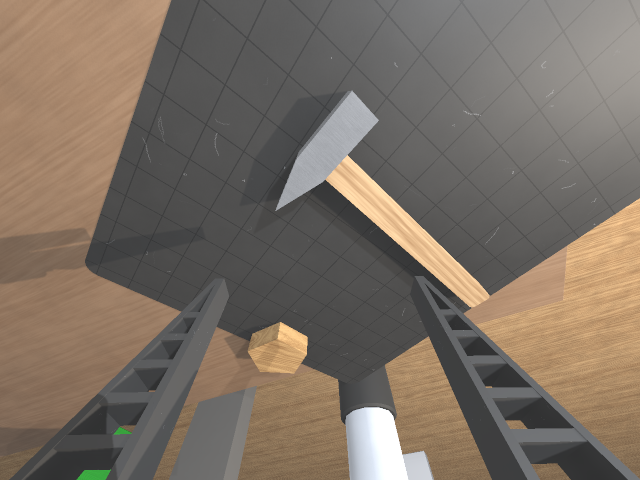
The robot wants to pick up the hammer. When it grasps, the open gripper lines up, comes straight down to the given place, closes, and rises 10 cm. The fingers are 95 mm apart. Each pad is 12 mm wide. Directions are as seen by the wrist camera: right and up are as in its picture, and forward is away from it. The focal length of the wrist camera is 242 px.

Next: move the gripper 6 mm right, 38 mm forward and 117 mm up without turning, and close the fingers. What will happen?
A finger catches its edge, and pushes it aside.

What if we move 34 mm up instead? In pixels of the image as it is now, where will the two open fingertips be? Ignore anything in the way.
[226, 221] and [412, 219]

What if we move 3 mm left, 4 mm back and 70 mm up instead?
[218, 147] and [410, 145]

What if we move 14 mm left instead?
[199, 287] and [384, 285]

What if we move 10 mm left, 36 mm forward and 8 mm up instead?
[232, 264] and [376, 263]
